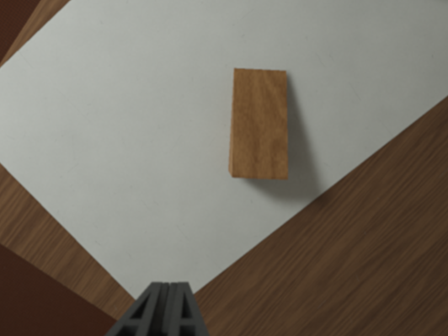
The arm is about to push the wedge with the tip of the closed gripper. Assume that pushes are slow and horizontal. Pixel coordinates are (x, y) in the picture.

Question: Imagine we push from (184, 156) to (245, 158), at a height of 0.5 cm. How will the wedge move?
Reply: It slides, and turns counterclockwise by about 25° (seen from above).
